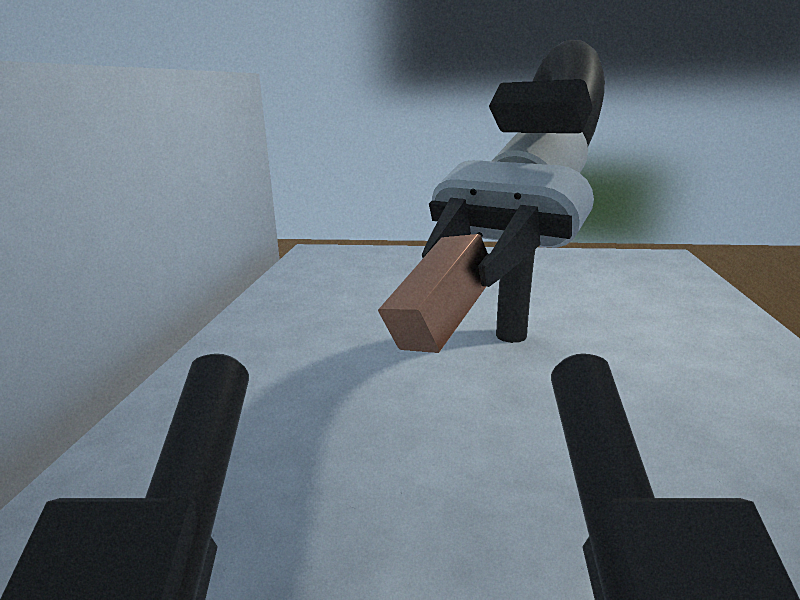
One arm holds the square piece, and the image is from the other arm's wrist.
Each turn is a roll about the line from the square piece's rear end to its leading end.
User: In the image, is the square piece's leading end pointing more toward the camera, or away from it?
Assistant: Toward
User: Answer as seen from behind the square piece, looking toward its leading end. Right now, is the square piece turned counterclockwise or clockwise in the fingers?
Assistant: Clockwise
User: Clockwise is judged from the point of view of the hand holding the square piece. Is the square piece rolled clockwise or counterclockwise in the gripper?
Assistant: Clockwise
